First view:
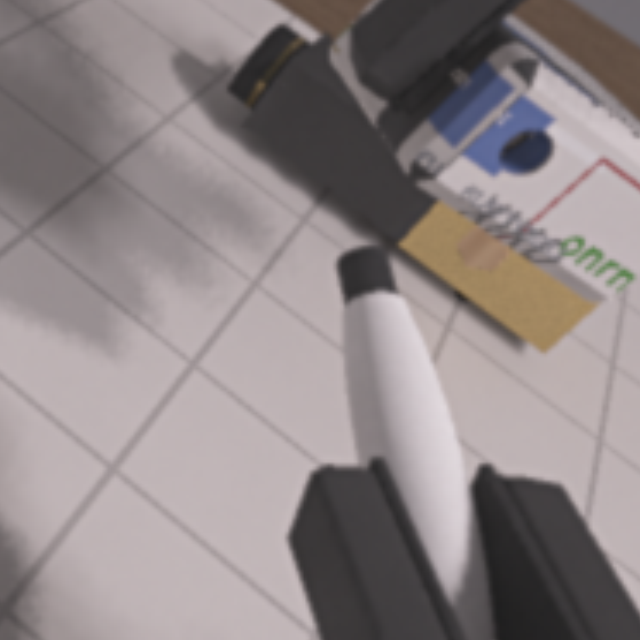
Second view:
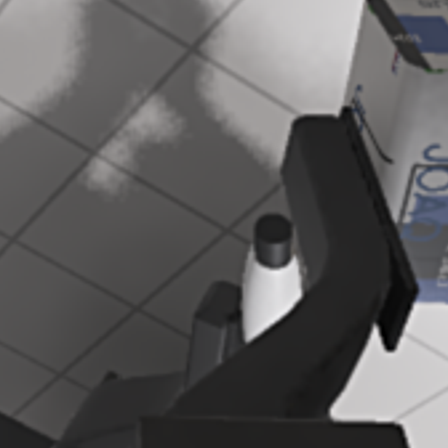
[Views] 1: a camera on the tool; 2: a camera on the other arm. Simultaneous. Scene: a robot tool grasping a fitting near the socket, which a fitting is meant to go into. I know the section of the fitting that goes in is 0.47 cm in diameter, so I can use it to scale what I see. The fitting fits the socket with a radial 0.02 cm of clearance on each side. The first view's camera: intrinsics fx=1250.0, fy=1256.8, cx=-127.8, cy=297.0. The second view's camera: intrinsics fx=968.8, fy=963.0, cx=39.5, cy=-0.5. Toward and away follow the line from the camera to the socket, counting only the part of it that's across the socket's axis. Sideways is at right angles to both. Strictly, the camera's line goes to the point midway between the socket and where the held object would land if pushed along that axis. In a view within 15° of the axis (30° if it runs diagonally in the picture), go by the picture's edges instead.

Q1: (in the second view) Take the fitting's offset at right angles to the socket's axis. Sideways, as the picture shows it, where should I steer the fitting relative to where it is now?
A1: Further right
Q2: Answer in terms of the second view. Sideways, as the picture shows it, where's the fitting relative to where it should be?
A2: Too far left
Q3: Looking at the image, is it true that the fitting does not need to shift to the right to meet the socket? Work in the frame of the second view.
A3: No
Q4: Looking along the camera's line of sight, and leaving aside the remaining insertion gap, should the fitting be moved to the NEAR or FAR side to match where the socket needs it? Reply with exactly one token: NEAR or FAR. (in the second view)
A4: NEAR
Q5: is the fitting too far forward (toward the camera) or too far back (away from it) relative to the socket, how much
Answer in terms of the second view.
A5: too far back, 10 mm
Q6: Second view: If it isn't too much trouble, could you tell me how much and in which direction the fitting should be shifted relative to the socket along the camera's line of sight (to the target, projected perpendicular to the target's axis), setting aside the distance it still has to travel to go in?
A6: 10 mm toward the camera
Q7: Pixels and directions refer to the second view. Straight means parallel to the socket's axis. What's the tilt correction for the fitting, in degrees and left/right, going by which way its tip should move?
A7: 3° right
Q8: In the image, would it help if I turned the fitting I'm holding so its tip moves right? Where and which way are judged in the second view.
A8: Yes
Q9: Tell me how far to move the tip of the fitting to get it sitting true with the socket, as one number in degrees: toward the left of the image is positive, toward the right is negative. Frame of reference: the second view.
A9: -3°
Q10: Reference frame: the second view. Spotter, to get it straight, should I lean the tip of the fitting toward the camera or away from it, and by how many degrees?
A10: Away from the camera, 20°
